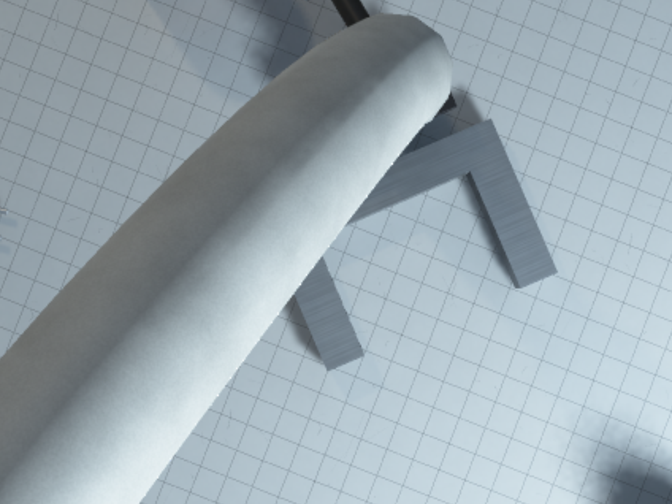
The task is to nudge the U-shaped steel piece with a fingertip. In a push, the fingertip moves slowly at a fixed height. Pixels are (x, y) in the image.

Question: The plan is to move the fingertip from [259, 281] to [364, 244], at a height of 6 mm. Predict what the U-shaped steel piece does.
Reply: It slides along with almost no turn.
